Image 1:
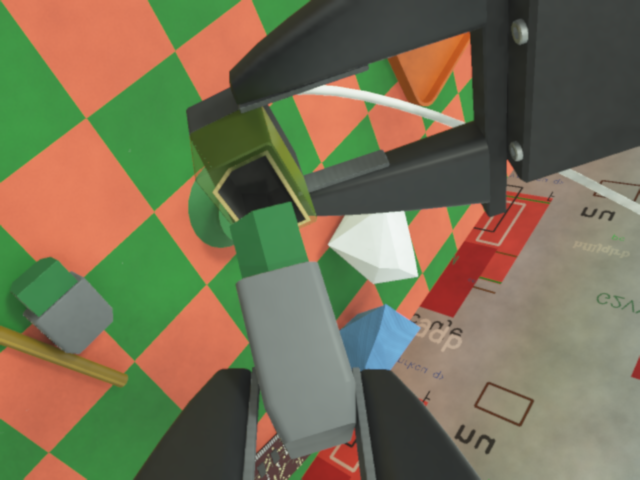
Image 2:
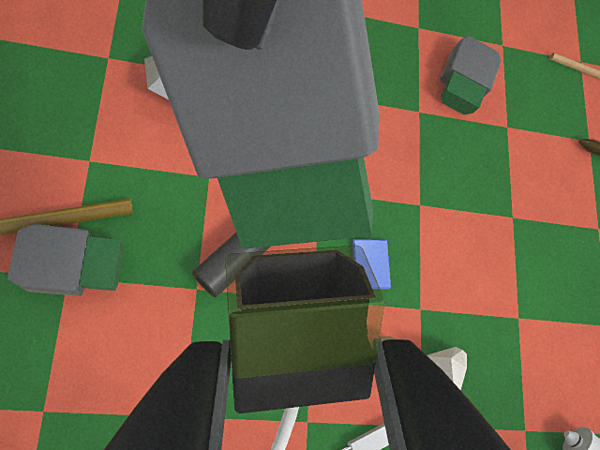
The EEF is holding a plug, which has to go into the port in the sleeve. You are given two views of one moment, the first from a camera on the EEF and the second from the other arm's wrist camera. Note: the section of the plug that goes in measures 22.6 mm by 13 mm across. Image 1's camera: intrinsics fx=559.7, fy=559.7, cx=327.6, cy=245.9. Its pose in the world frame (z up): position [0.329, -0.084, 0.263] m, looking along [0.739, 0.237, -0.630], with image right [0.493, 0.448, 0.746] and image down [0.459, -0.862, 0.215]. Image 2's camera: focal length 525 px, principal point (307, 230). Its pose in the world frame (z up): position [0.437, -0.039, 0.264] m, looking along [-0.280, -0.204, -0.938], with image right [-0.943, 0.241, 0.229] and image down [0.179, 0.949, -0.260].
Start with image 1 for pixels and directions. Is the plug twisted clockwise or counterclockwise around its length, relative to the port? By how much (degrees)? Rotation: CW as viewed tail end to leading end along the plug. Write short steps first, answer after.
Across its leading end, its midline runs from (234, 243) to (293, 228)
Matched to the port, that would run from (237, 246) to (291, 224)
So it's rolled about 17° clockwise
Answer: clockwise, 17°
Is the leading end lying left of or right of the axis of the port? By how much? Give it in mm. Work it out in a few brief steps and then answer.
Leading end at (264, 235), port at (260, 201)
Gap along the axis ≈ 11.8 mm
Pushed straight in, it lands at (255, 199)
Its miss has a component of 4.2 px left
Scale that way ≈ 4.37 px/mm
Offset = 4.2 / 4.37 = 1.0 mm
Answer: left, 1.0 mm
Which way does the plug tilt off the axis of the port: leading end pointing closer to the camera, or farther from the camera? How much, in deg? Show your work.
Leading end at (264, 235)
30 mm back along its center line: (300, 367)
If it were straight, that would be at (291, 353)
The difference has a component of 20.5 px farther from the camera
At about 2.73 px/mm, that's 20.5 / 2.73 = 7.5 mm
Its tail end leans asin(7.5 / 30) = 14° that way, so its leading end points closer to the camera
Answer: closer, 14°
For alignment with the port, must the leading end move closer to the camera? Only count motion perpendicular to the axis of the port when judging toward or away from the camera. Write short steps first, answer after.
Image 1: leading end at (264, 235), port at (260, 201)
Image 2: leading end at (310, 222), port at (301, 276)
Let g be the gap along the axis, d the offset away from image 1's camera, and s the offset to the right in image 1
s ≈ -1.0 mm
In image 1 it looks 7.3 mm out along the axis: 0.69 g + 0.73 d = 7.3
In image 2 it looks 1.2 mm across the axis (right is positive): -0.99 d - 0.11 s = 1.2
Solving: g = 11.7 mm, d = -1.1 mm
Answer: no
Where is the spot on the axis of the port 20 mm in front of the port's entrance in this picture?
(276, 266)
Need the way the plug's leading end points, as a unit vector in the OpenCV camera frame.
[-0.28, -0.86, 0.44]
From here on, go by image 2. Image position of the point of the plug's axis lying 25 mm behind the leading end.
(275, 88)
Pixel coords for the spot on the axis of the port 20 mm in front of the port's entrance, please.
(305, 183)
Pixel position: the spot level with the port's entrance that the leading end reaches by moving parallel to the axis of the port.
(308, 274)
